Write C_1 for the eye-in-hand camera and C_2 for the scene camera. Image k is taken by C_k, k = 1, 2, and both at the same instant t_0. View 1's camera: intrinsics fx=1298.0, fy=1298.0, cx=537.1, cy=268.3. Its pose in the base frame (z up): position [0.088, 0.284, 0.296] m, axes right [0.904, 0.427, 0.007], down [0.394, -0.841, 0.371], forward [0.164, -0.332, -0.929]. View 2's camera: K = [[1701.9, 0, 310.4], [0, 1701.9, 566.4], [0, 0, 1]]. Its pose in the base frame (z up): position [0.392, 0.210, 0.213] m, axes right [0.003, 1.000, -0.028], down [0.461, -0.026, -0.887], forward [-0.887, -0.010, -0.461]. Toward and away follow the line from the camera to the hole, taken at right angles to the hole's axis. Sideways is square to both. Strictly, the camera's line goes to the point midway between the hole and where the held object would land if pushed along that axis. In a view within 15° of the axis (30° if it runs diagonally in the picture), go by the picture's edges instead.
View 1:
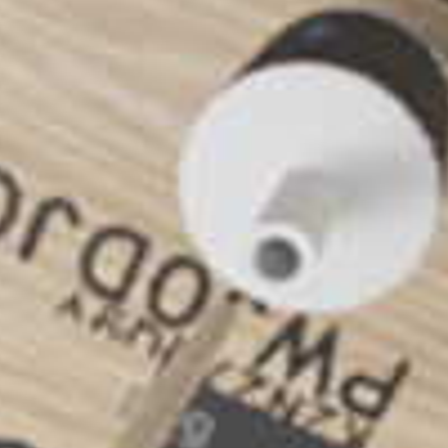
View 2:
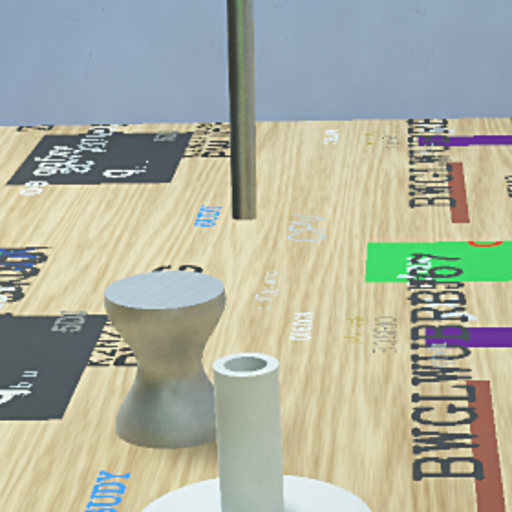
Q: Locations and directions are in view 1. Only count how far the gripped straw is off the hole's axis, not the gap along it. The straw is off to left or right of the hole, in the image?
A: Left
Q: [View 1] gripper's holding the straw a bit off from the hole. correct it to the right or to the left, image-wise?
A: to the right
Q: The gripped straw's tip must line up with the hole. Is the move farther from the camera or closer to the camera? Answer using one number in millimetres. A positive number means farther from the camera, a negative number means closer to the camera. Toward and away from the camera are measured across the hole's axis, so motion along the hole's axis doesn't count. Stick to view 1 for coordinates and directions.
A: 0.7
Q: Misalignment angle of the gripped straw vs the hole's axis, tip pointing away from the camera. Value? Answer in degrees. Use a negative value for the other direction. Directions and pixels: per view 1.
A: 1
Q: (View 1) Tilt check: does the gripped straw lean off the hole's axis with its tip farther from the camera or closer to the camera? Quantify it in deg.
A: 1° farther
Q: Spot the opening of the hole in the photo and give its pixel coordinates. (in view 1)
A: (276, 259)
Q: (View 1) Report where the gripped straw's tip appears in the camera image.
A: (222, 314)
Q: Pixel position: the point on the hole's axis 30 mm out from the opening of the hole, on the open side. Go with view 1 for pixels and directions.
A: (239, 335)
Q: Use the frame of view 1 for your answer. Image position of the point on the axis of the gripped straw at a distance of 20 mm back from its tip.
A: (185, 371)
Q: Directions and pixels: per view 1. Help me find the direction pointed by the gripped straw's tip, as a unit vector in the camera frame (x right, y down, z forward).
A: [0.01, -0.34, 0.94]
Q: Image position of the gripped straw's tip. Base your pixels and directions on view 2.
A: (244, 217)
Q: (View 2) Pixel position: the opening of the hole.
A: (245, 364)
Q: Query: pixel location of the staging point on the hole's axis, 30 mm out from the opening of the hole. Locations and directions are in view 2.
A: (238, 210)
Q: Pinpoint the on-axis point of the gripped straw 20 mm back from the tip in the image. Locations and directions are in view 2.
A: (242, 108)
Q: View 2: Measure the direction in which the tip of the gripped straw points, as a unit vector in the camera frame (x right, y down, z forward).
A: [0.00, 0.90, 0.43]
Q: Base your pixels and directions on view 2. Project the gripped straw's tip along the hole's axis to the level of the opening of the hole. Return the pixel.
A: (250, 357)
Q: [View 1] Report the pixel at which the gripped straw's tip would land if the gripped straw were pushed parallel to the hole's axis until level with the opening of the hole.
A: (259, 246)
